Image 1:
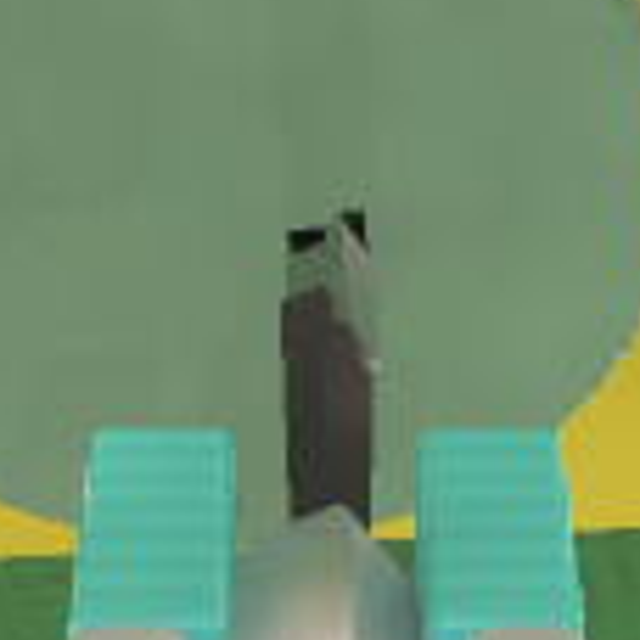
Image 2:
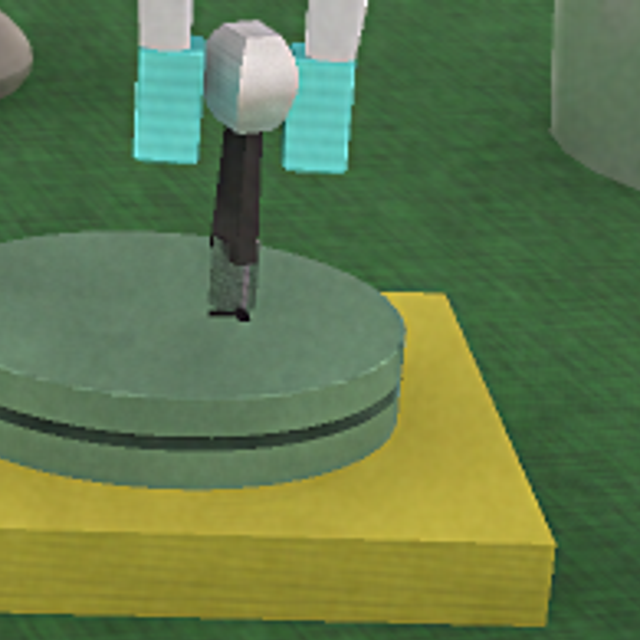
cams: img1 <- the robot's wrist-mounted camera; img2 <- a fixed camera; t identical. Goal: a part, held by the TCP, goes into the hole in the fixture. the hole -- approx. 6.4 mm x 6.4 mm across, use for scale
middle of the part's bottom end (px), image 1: (327, 254)
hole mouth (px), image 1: (327, 243)
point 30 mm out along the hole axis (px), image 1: (327, 519)
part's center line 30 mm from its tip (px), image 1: (330, 552)
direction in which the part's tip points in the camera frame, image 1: [-0.01, -0.76, 0.65]
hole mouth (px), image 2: (228, 313)
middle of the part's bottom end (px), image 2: (229, 304)
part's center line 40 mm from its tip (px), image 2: (249, 56)
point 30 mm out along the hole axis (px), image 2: (242, 125)
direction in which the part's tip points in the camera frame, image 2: [-0.08, 0.85, 0.52]
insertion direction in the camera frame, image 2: [-0.07, 0.88, 0.47]
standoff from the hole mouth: 1 mm
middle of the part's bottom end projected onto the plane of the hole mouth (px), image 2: (228, 313)
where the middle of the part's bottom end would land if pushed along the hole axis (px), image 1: (327, 243)
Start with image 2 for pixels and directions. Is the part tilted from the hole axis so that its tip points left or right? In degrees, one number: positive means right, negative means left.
-0.5
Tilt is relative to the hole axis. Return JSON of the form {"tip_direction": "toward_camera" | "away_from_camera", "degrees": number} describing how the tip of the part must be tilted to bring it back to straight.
{"tip_direction": "toward_camera", "degrees": 3.5}
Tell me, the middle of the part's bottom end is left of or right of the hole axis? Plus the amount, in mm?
0 mm
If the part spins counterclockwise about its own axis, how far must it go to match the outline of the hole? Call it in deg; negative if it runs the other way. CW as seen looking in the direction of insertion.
-24.2
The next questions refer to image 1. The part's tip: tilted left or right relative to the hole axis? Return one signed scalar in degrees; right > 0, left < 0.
-0.4
